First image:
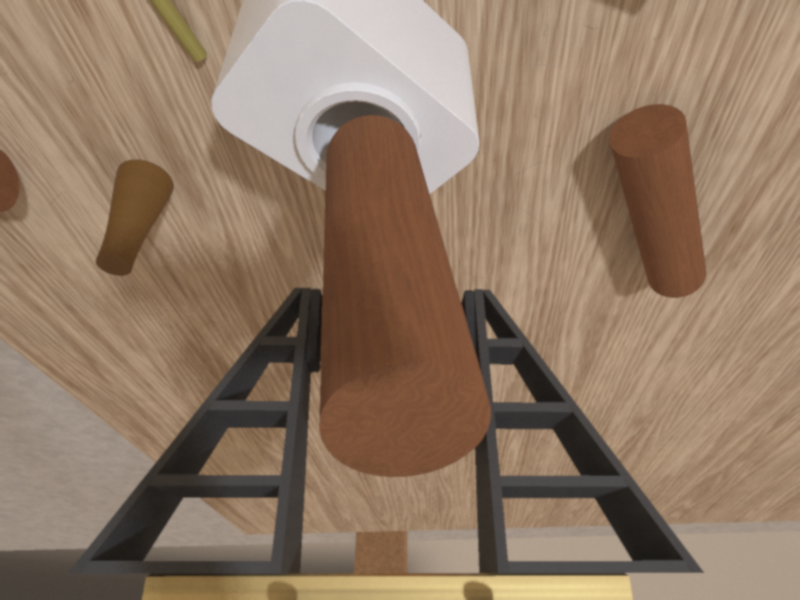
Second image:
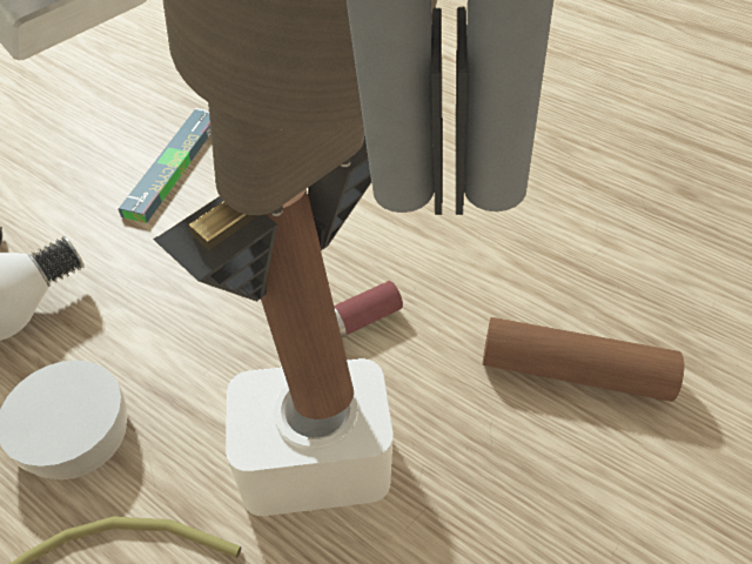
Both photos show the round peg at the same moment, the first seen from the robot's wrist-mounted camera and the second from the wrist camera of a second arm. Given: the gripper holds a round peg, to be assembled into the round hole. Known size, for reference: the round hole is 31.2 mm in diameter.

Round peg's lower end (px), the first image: [372, 160]
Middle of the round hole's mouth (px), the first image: [358, 144]
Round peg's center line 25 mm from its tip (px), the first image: [376, 195]
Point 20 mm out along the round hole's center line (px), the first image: [355, 185]
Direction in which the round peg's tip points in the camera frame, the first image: [-0.10, -0.61, 0.79]
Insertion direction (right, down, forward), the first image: [-0.01, -0.81, 0.58]
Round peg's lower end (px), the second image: [323, 396]
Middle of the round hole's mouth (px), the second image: [315, 407]
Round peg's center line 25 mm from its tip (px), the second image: [313, 358]
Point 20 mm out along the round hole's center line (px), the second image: [313, 387]
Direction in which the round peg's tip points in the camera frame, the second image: [0.15, 0.81, 0.57]
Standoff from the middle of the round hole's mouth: 7 mm
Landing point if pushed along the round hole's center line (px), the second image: [324, 402]
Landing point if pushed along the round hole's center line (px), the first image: [372, 147]

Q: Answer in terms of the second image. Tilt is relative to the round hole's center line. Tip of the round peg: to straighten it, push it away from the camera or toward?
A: Away

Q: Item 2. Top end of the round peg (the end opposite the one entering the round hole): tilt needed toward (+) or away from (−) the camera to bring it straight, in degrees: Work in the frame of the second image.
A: 16°

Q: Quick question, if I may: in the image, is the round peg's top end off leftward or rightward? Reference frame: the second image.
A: It is off 7° leftward.

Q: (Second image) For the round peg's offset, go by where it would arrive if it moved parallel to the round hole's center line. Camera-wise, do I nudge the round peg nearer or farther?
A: nearer

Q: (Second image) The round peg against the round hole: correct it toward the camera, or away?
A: toward the camera

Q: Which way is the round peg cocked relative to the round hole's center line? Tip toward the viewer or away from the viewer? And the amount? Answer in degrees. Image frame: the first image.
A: 17° away

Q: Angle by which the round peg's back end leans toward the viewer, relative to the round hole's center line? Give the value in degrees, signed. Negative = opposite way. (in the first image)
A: 17
